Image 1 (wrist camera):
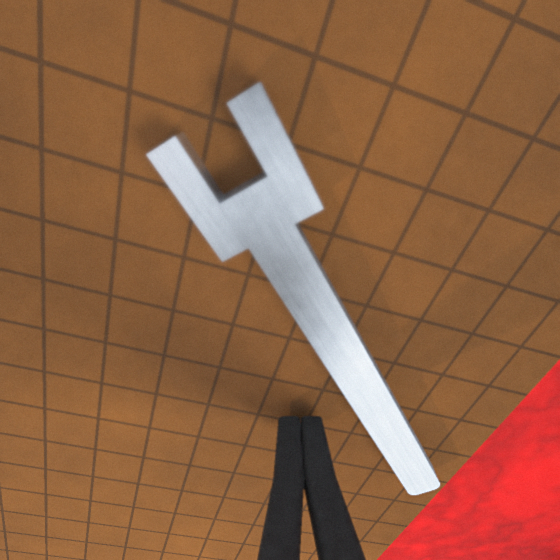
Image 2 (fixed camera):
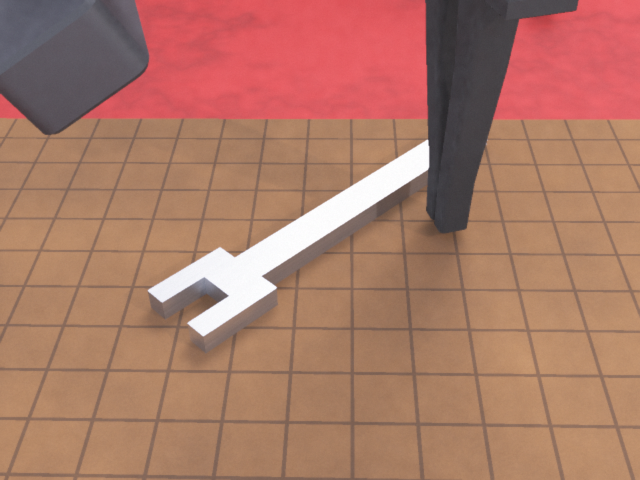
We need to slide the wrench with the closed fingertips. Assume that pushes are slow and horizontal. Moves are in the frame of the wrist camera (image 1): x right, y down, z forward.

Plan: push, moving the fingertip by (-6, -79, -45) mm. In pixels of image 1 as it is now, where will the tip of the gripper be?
(286, 200)

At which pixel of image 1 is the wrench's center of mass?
(337, 340)

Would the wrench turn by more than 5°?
Yes.
